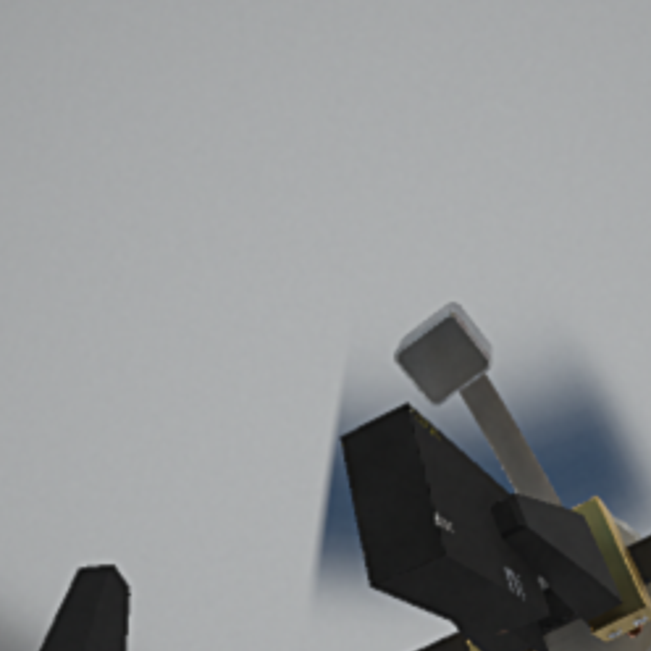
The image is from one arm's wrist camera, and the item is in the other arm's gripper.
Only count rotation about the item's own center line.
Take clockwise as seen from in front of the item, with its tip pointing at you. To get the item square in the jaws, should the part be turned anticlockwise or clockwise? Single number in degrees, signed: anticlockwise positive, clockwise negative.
5
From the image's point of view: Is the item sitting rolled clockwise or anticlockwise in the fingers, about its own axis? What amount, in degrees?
clockwise, 5°
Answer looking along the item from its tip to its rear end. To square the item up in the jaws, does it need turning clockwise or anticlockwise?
anticlockwise
